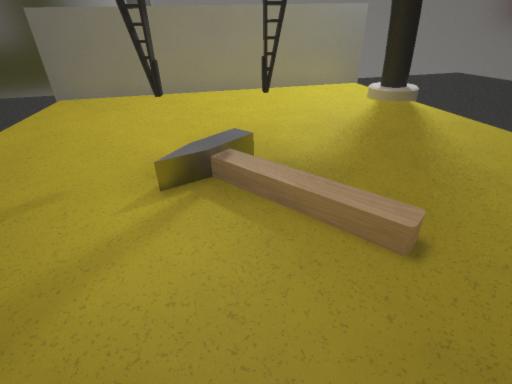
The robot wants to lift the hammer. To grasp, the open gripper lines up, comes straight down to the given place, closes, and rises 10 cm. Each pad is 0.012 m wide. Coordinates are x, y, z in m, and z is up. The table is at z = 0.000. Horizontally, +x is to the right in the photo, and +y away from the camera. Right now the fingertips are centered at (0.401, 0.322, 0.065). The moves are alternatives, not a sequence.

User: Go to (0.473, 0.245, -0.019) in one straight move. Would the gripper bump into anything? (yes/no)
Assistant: yes

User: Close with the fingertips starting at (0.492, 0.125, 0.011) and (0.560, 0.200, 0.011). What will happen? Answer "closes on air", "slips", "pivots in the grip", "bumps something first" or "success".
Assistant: pivots in the grip

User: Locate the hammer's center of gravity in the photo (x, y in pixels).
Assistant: (220, 157)
